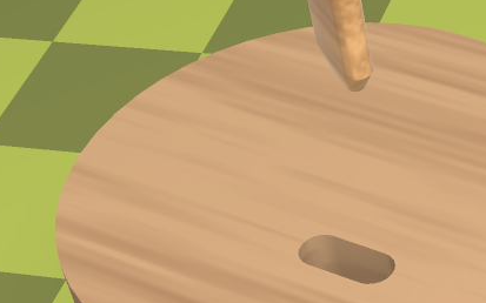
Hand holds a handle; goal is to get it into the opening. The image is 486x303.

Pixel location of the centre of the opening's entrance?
(346,258)
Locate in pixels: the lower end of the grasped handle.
(348,76)
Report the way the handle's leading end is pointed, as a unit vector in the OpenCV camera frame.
[0.10, 0.69, 0.71]
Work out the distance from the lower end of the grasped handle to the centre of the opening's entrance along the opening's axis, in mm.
29.5 mm
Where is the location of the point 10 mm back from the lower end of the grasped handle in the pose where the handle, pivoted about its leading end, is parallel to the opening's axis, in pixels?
(337,20)
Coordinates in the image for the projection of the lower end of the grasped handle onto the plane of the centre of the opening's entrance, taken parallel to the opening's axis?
(376,223)
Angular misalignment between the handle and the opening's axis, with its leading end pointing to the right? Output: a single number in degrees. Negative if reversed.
0
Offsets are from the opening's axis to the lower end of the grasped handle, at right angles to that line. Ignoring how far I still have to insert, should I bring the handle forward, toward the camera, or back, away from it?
I should bring it forward.
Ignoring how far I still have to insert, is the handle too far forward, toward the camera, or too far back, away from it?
It's too far back.
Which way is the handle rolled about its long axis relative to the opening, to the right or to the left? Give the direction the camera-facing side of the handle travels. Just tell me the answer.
Left
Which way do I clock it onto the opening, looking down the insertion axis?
Counterclockwise
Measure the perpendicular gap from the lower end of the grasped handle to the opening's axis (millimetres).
9.2 mm
